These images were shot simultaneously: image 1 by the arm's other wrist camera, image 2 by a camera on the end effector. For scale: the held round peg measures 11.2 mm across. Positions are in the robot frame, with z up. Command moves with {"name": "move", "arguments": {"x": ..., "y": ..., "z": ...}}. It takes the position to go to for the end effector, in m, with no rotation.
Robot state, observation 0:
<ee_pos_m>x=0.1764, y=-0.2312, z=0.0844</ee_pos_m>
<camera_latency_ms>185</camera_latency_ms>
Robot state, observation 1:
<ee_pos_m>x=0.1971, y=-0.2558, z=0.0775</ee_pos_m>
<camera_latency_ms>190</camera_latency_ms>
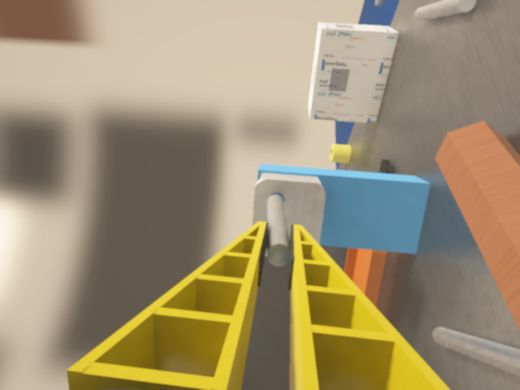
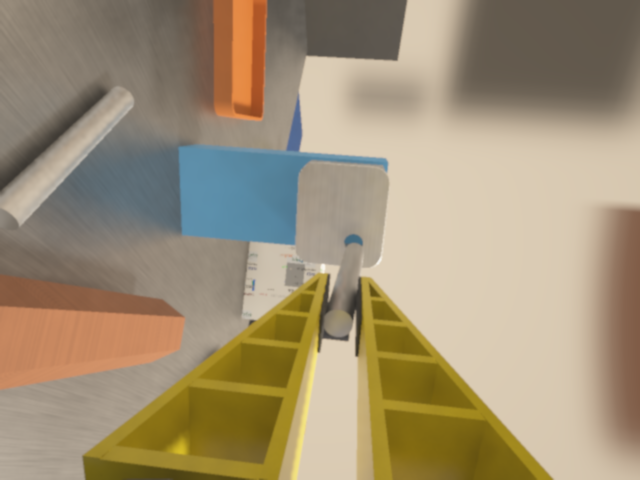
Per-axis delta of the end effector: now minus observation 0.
x=0.0207, y=-0.0246, z=-0.0069
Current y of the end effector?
-0.2558 m
